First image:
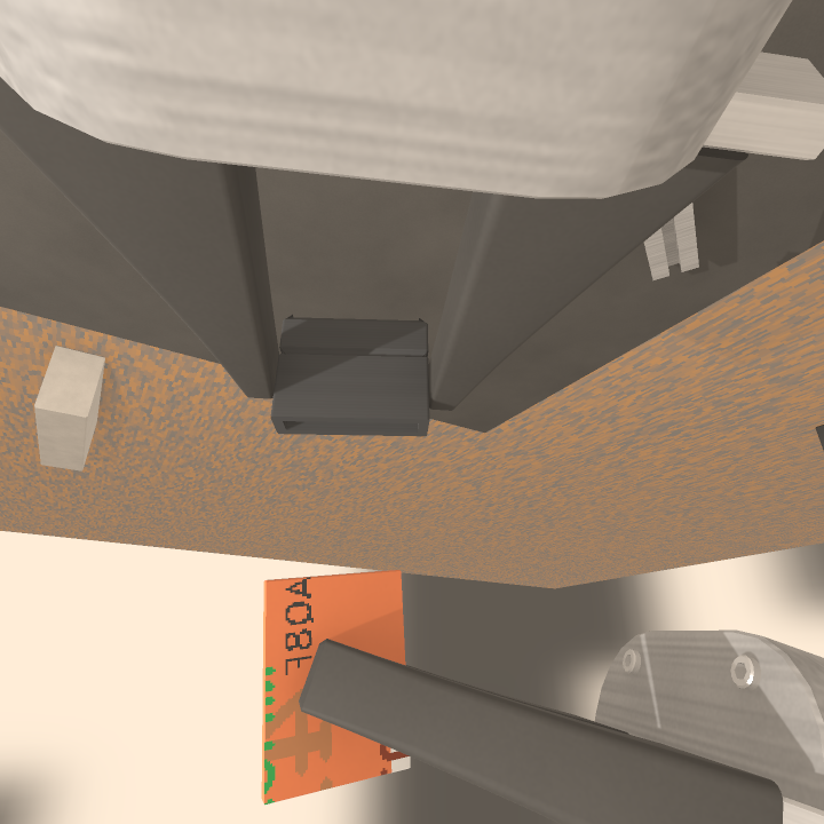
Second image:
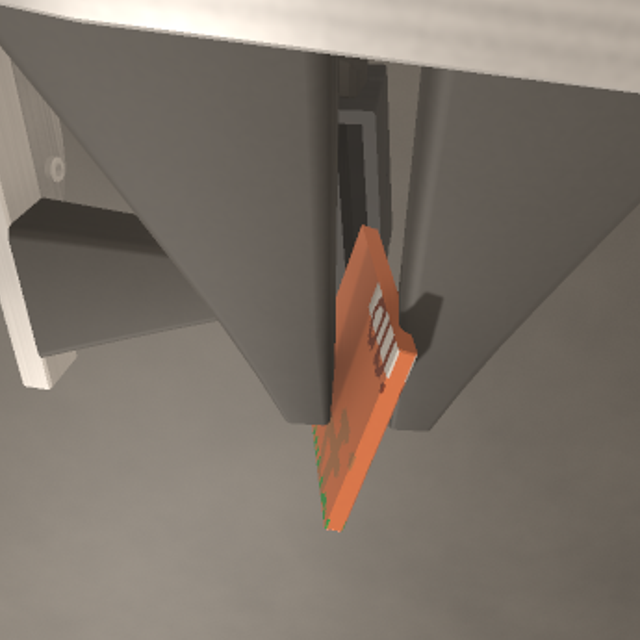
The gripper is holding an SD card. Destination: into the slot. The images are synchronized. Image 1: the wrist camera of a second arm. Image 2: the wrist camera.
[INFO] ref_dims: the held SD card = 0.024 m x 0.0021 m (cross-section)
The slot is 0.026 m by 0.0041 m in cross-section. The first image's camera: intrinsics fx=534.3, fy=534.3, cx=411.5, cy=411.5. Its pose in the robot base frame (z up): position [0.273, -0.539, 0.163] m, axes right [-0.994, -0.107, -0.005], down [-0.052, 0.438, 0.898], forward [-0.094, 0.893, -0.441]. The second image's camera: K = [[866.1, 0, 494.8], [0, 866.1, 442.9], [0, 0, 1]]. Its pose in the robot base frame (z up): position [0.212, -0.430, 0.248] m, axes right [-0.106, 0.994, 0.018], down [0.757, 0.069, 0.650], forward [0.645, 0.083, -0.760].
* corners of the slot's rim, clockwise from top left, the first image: x=282, y=421, x=418, y=423, x=417, y=432, x=286, y=429
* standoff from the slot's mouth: 28 mm
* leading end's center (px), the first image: x=335, y=574
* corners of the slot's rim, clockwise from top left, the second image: x=334, y=123, x=362, y=124, x=370, y=279, x=345, y=279
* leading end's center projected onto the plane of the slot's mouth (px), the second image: x=361, y=215
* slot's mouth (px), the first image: x=351, y=426
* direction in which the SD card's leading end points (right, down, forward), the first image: [-0.06, -0.97, 0.24]
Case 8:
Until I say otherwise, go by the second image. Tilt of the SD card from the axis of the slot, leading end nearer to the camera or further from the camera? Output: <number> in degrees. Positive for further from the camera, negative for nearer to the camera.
7
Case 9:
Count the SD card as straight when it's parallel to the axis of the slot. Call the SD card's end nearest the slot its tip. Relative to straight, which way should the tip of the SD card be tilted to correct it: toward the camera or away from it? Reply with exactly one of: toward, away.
toward
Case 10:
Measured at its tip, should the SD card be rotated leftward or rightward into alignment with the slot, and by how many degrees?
Rightward, 11°
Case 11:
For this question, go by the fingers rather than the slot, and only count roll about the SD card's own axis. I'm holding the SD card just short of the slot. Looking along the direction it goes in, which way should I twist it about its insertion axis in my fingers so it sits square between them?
Counterclockwise
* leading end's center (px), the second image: x=340, y=307
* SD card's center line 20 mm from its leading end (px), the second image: x=356, y=386
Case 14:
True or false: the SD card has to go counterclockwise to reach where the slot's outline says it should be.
True.
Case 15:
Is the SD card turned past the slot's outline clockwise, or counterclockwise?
clockwise
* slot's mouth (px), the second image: x=353, y=206
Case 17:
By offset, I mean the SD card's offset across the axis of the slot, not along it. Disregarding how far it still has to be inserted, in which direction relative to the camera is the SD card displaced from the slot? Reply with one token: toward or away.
away
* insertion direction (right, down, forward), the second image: [-0.02, -0.64, 0.76]
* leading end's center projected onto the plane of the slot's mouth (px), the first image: x=344, y=429
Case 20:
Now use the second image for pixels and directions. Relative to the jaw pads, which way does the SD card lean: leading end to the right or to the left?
left
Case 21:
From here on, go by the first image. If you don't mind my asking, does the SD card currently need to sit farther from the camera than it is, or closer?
closer
